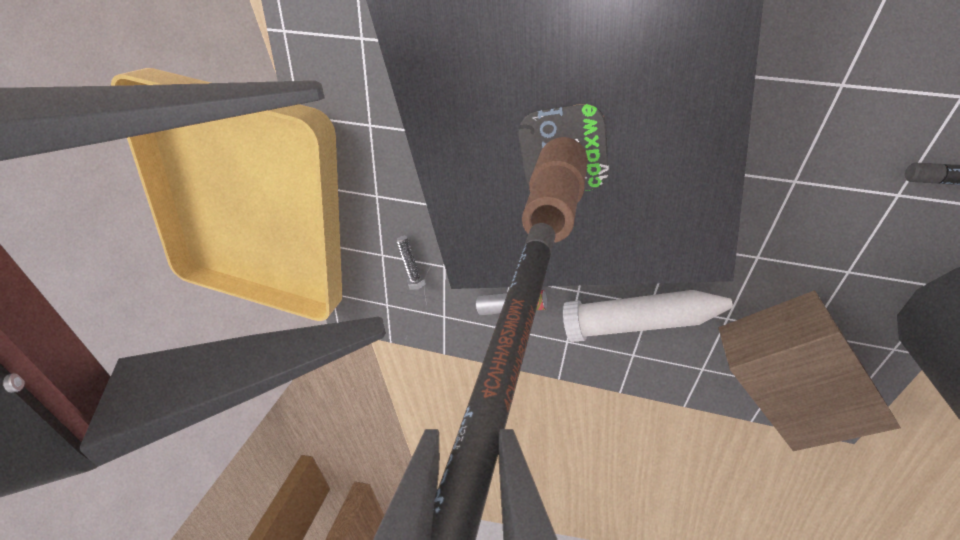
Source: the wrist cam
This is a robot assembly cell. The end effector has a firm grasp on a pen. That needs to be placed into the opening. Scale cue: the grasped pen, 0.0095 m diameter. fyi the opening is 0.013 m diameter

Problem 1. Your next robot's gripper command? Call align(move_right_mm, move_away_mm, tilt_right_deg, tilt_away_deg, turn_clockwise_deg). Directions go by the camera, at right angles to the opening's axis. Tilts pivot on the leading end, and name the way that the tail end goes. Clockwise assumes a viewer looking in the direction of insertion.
align(0.6, 0.7, 1, -2, 0)
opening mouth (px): [547, 221]
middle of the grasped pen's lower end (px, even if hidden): [542, 233]
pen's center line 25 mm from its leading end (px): [530, 274]
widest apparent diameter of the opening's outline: 34 px
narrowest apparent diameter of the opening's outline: 30 px
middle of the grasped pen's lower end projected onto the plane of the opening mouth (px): [546, 219]
